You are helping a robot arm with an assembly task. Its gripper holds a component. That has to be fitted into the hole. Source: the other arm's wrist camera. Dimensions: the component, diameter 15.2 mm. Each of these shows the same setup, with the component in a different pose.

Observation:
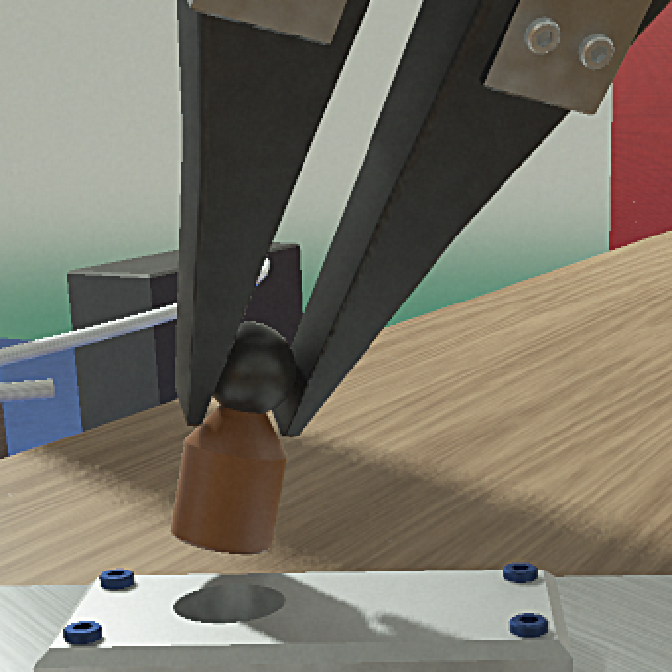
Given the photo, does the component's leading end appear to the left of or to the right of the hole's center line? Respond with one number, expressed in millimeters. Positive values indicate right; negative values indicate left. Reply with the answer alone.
-0.6
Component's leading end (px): (221, 541)
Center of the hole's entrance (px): (229, 603)
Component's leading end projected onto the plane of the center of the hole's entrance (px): (223, 573)
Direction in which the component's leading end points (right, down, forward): [-0.19, 0.96, 0.19]

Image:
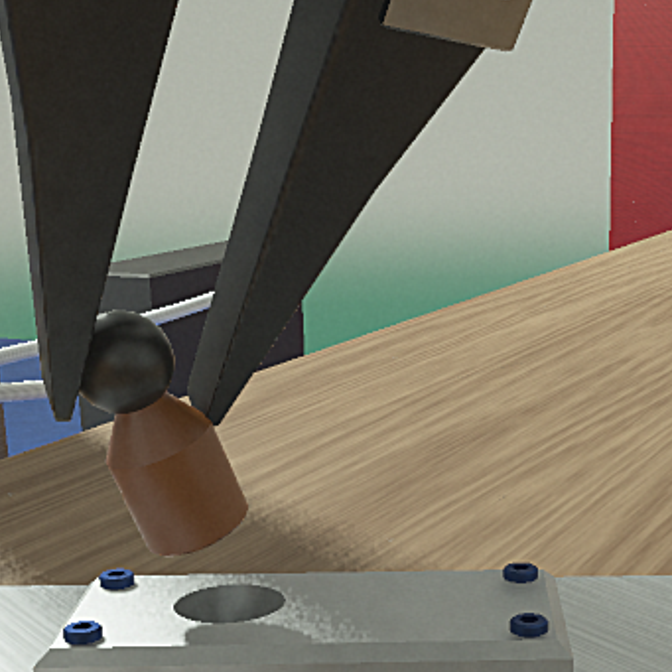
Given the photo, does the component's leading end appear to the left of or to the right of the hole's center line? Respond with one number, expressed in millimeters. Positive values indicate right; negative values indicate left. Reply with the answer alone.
-3.5
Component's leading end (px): (199, 528)
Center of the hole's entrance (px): (229, 603)
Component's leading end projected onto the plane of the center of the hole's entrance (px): (204, 601)
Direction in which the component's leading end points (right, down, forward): [0.31, 0.83, 0.46]

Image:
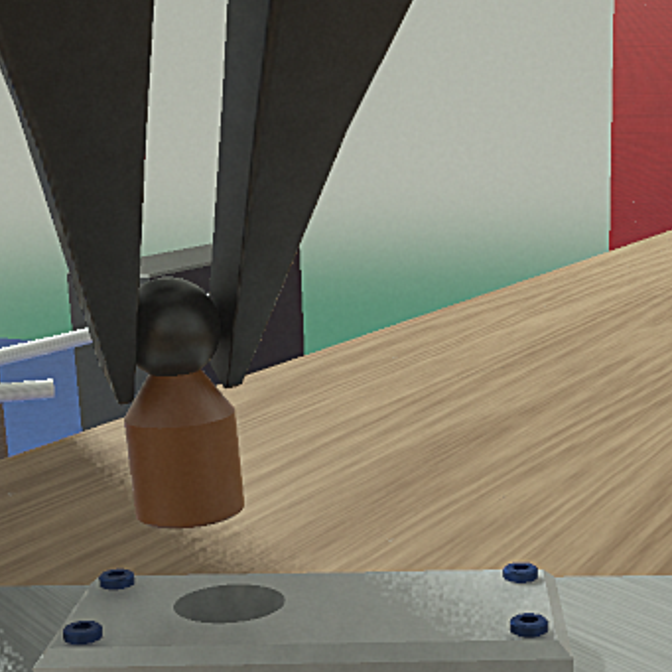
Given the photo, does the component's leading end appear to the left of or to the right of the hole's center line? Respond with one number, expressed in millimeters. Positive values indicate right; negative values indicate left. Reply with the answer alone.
-4.5
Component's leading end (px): (190, 512)
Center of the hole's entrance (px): (229, 603)
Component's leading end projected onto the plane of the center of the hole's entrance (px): (197, 599)
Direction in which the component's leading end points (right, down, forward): [0.05, 0.95, 0.32]

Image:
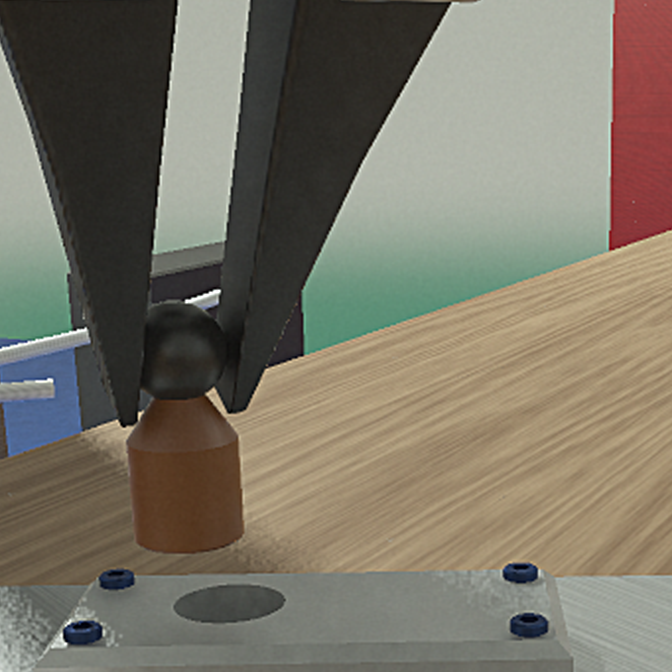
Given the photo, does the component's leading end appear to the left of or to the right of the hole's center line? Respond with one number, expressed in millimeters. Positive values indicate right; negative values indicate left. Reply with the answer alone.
-4.9
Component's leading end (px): (189, 537)
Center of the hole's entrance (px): (229, 603)
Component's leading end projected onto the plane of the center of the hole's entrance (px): (194, 606)
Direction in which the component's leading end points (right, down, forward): [0.01, 0.95, 0.30]

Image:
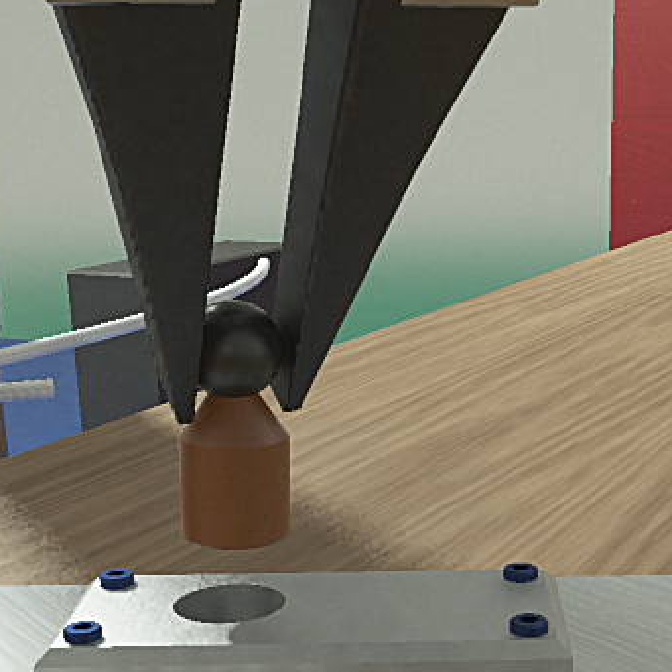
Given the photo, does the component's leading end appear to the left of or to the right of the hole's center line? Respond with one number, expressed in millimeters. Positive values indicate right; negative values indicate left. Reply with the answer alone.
+1.5
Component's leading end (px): (236, 534)
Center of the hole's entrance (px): (229, 603)
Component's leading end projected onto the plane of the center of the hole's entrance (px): (240, 600)
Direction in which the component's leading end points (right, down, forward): [-0.02, 0.96, 0.28]

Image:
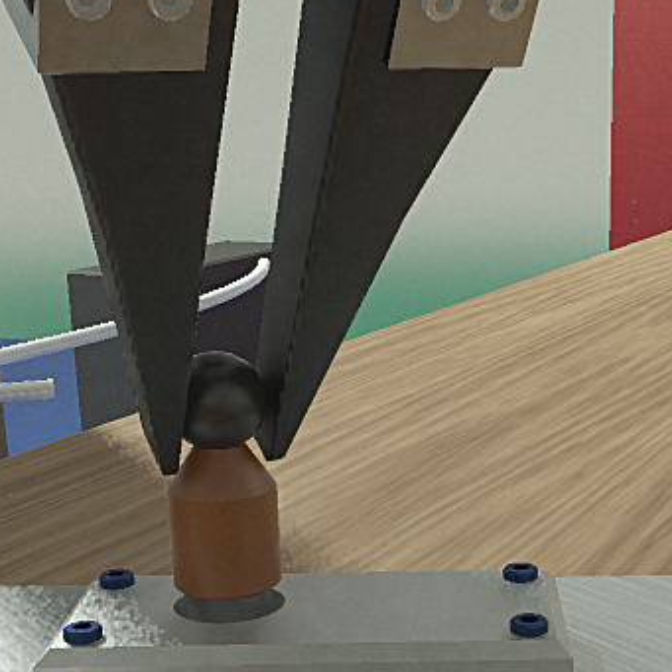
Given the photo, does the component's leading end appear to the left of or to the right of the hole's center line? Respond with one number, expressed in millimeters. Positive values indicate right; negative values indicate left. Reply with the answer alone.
0.0
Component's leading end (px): (228, 582)
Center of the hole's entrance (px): (229, 603)
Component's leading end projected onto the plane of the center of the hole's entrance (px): (229, 603)
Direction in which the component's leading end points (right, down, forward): [0.01, 0.95, 0.30]

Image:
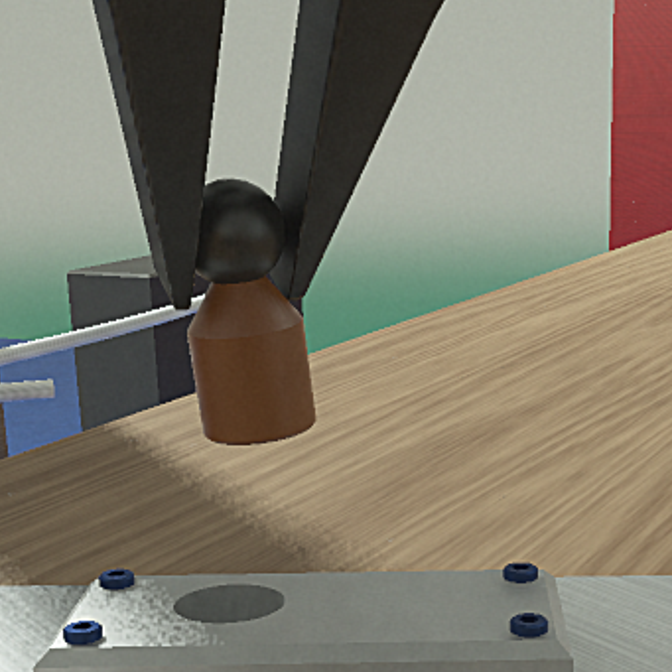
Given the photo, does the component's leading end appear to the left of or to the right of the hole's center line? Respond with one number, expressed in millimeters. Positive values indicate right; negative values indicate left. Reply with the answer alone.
+5.7
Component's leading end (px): (260, 429)
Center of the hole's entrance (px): (229, 603)
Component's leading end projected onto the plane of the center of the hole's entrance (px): (270, 612)
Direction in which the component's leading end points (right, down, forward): [0.09, 0.93, 0.35]

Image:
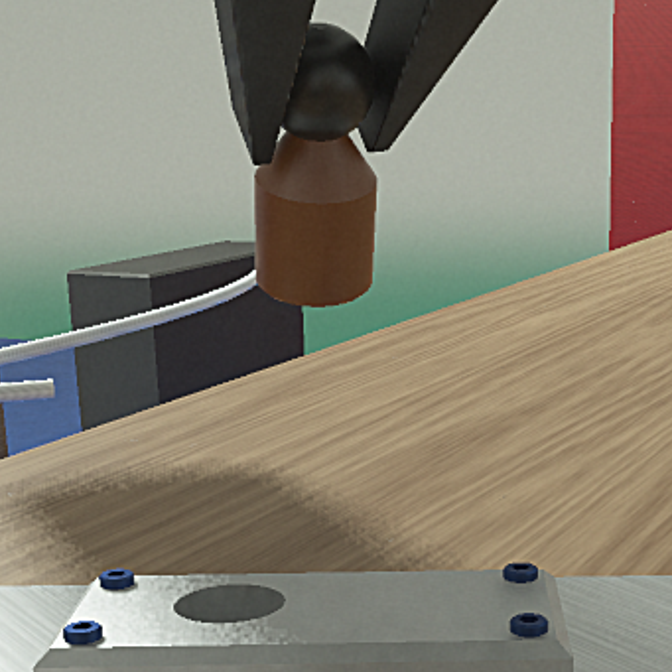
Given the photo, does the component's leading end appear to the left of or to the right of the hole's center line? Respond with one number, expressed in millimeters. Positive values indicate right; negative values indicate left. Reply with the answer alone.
+13.7
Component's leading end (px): (313, 280)
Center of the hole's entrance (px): (229, 603)
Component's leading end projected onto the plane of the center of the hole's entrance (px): (328, 611)
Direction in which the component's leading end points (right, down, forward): [-0.08, 0.79, 0.60]
